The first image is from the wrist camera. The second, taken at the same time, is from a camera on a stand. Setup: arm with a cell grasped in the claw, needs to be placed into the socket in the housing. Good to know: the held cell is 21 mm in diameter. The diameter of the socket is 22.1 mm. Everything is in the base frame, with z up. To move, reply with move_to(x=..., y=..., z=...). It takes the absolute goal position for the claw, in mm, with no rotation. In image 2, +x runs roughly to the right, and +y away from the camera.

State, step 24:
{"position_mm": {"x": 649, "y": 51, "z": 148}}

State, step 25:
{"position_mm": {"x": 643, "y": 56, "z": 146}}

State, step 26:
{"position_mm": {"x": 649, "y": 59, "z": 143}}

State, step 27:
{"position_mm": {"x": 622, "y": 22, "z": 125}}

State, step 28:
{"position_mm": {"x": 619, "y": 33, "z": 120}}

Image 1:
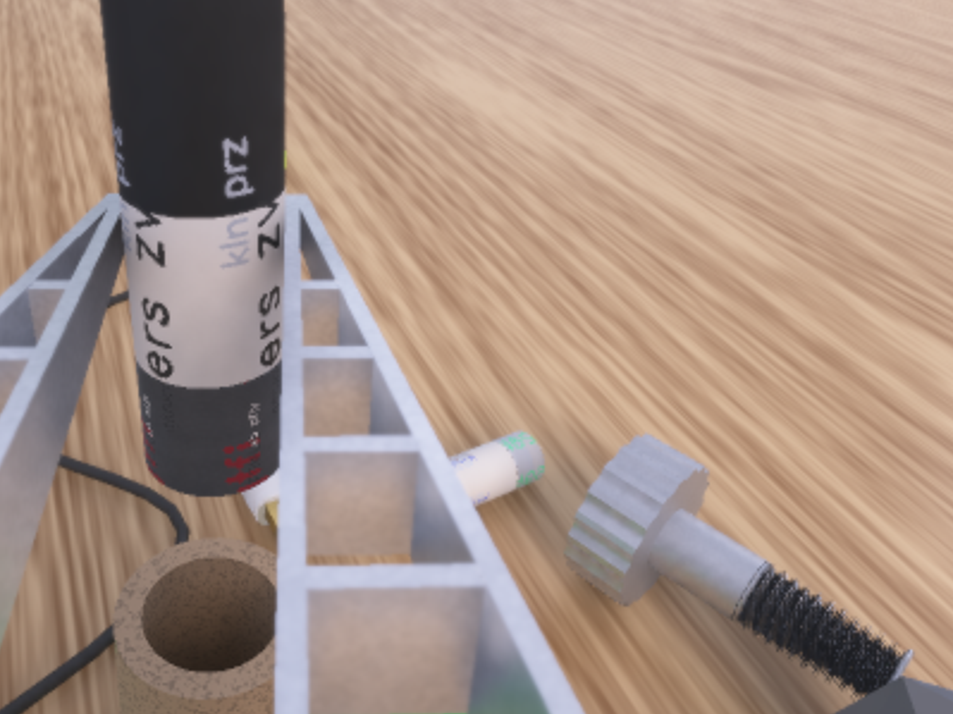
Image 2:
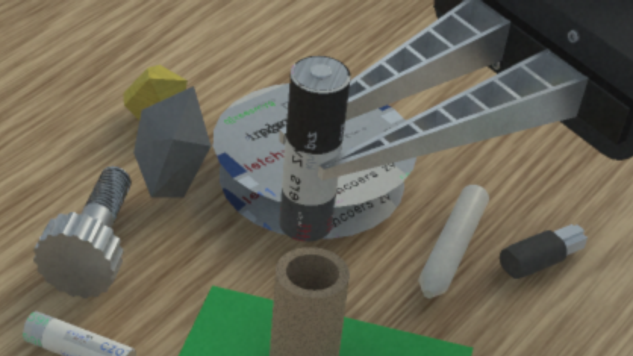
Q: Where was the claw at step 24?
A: {"x": 649, "y": 51, "z": 148}

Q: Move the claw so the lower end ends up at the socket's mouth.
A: move_to(x=624, y=36, z=92)

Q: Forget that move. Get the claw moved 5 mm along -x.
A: move_to(x=614, y=33, z=120)
